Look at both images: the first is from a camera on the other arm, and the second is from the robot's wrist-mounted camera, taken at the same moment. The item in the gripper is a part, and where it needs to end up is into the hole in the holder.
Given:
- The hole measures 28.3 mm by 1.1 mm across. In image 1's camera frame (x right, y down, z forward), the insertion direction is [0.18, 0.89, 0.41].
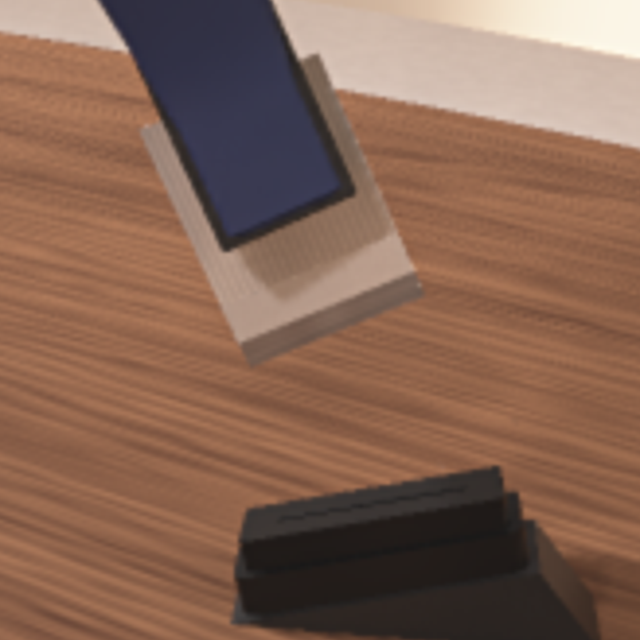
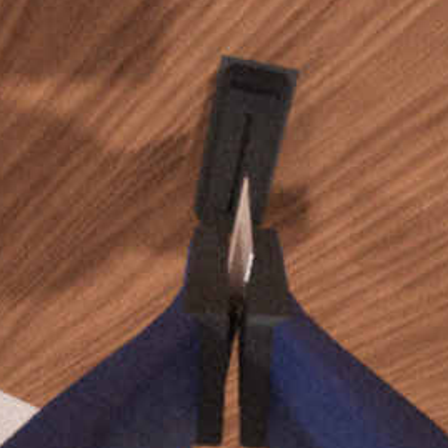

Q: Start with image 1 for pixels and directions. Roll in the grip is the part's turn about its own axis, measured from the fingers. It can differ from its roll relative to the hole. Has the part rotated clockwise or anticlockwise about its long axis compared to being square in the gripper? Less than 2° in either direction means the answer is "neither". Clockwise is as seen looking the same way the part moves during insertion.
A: clockwise
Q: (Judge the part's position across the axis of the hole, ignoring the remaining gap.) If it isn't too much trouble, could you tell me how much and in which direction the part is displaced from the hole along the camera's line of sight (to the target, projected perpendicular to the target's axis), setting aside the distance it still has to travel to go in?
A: 1 mm away from the camera
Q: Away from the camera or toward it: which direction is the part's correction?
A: Toward the camera.
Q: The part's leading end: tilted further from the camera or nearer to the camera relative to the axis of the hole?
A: nearer
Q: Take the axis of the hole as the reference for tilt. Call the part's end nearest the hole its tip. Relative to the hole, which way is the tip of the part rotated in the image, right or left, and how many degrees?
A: Right, 11.8 degrees
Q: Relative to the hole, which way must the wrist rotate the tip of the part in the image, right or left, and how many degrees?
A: Left, 11.8 degrees
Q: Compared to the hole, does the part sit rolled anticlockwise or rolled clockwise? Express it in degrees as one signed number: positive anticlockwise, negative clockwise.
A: 0.5
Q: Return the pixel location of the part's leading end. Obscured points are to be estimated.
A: (337, 331)
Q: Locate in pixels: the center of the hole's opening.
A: (370, 503)
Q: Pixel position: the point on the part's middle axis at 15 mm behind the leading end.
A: (294, 238)
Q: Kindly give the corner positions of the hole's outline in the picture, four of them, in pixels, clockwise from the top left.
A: (279, 517), (464, 486), (464, 489), (278, 520)
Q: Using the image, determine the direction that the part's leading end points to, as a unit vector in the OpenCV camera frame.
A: [0.39, 0.86, 0.33]
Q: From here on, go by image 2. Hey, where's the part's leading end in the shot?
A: (233, 234)
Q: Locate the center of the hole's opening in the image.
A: (238, 167)
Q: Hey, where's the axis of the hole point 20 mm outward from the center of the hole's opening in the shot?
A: (230, 212)
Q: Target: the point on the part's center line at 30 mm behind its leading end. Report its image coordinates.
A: (234, 309)
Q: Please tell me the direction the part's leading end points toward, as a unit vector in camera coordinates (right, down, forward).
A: [0.02, -0.23, 0.97]
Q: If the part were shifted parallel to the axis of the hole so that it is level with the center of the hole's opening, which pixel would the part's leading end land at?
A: (244, 169)
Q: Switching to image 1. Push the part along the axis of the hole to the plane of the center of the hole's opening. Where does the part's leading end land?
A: (373, 499)
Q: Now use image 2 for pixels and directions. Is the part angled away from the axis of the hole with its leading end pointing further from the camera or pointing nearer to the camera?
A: further
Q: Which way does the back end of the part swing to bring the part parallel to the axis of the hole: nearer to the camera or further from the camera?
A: further
